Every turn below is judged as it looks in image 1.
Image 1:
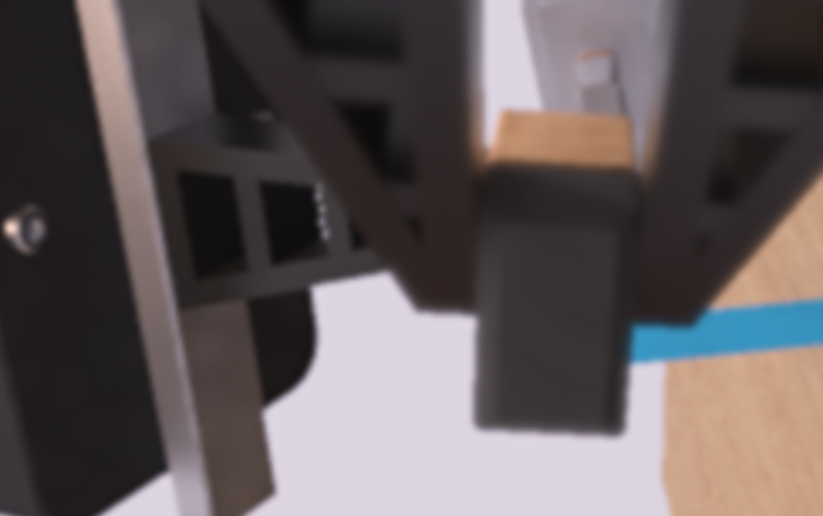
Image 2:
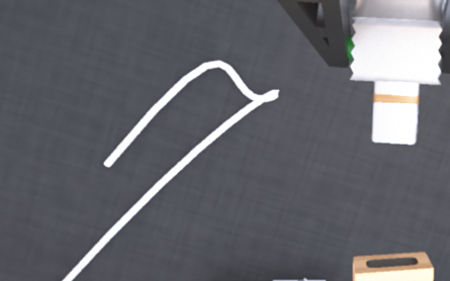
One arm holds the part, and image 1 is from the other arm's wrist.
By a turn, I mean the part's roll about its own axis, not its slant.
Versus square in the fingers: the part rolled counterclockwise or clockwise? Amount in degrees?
8° counterclockwise
